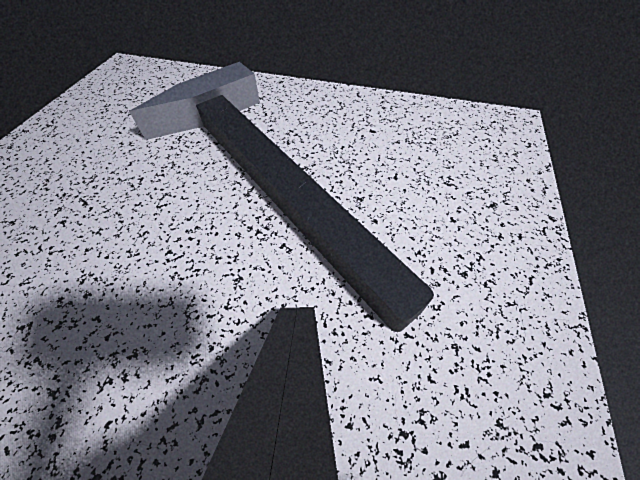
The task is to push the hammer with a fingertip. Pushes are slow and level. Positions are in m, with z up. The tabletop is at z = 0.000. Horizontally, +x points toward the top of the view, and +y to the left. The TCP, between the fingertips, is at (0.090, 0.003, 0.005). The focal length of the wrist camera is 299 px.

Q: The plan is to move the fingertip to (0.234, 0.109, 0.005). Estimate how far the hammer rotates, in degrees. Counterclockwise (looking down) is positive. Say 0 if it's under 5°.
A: -16

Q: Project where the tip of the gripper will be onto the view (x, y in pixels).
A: (158, 119)

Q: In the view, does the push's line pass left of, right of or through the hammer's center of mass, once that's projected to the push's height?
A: Left of it
